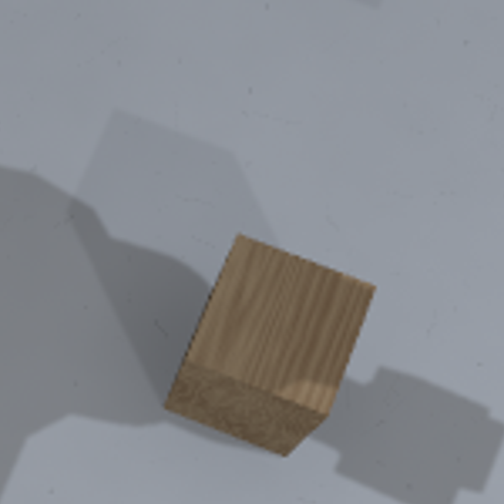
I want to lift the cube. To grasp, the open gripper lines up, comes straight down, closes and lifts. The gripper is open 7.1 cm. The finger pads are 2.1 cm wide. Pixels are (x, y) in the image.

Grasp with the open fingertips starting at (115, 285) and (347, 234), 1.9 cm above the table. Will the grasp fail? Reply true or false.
true
